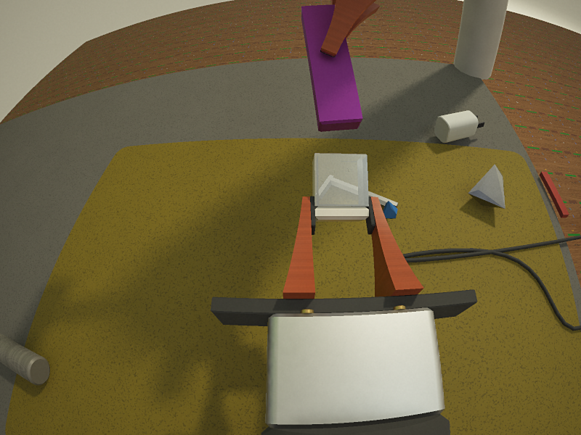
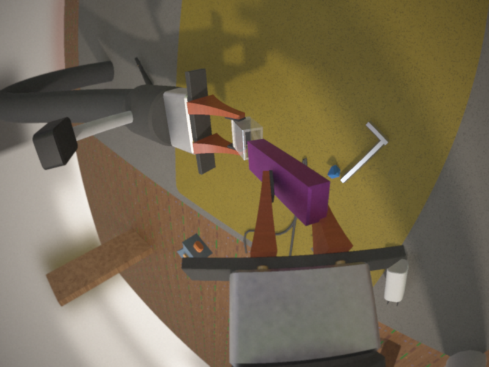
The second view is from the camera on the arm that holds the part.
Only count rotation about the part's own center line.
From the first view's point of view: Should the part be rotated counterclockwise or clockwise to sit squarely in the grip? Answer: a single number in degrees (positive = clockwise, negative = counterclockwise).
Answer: -2
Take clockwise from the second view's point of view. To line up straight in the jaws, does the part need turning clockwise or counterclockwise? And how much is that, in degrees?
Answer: 2° clockwise
